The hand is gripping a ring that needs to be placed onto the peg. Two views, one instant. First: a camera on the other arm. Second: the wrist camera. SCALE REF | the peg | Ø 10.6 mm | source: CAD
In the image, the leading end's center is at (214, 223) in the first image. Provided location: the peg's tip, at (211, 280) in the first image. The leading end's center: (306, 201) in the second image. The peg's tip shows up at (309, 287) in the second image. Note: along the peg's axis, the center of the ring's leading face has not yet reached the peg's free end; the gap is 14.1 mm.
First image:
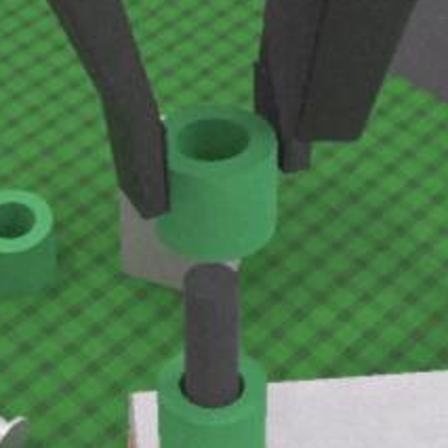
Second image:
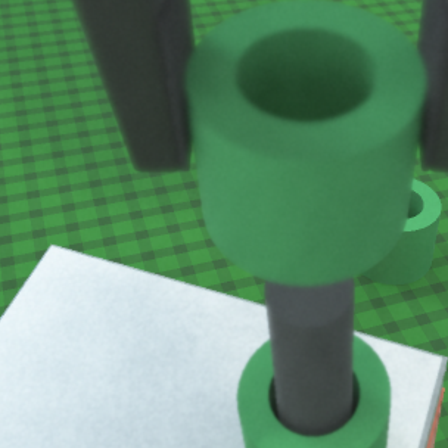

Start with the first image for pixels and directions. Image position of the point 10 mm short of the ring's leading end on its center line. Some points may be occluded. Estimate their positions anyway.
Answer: (213, 178)
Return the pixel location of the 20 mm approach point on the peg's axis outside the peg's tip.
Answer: (211, 192)
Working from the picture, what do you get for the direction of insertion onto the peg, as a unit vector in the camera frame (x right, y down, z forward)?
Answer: [0.04, 0.85, 0.52]
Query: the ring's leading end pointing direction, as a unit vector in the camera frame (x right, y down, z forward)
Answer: [0.07, 0.84, 0.54]
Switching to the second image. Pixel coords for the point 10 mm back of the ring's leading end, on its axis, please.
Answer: (306, 136)
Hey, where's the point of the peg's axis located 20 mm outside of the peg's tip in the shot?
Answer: (304, 176)
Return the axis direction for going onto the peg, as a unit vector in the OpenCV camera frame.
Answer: [-0.01, 0.69, 0.73]
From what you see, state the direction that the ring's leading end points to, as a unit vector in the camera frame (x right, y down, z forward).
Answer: [-0.04, 0.69, 0.72]
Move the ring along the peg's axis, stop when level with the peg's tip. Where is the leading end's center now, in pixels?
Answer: (309, 277)
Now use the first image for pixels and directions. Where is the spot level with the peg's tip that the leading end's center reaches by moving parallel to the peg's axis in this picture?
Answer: (214, 285)
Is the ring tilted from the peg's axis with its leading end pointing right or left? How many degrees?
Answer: right, 1 degree
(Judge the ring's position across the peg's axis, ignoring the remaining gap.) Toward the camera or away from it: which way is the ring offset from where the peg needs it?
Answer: Toward
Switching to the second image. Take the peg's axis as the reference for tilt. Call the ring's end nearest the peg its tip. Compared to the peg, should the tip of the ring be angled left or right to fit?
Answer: Right.
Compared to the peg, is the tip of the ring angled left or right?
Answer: Left.
